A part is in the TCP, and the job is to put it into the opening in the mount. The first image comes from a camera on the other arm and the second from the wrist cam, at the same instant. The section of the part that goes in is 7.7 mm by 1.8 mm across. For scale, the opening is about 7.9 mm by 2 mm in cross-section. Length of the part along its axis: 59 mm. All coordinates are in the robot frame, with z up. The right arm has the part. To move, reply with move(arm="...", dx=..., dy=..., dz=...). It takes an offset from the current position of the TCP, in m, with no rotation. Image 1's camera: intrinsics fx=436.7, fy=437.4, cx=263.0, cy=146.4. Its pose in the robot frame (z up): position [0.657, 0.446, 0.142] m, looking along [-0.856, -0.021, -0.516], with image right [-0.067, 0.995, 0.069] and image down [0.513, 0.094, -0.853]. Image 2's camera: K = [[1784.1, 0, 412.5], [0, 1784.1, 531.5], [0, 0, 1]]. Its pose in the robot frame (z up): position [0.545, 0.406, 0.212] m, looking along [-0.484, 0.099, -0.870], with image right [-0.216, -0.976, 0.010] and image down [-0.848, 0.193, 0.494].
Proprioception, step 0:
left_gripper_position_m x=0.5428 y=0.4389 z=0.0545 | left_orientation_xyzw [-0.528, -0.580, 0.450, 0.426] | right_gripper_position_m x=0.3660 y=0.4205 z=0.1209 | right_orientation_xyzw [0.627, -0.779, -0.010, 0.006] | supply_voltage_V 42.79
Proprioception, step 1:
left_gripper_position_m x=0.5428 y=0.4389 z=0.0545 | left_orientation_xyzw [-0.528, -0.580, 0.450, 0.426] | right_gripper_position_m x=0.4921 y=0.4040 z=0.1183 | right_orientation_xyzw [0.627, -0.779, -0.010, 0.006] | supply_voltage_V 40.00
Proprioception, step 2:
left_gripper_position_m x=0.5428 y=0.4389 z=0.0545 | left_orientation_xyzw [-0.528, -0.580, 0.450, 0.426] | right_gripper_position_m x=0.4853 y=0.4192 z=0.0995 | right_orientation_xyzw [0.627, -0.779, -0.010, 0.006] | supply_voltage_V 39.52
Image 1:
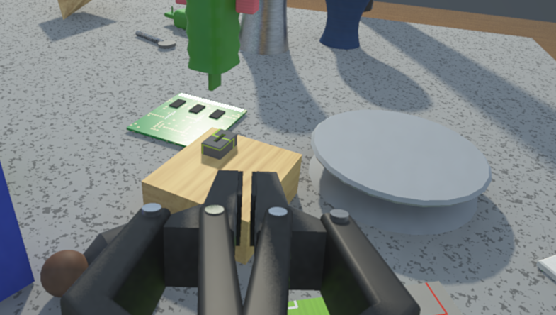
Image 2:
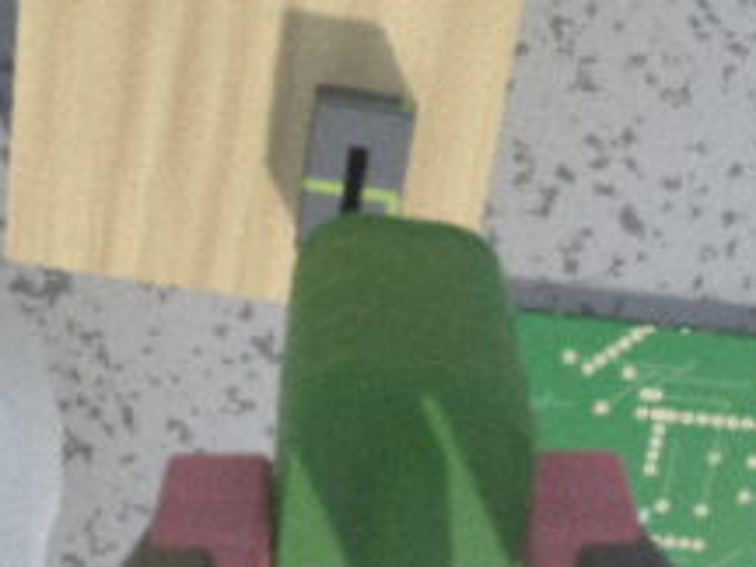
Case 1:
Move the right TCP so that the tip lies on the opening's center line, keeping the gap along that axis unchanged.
move(arm="right", dx=0.0025, dy=0.0028, dz=0.0000)
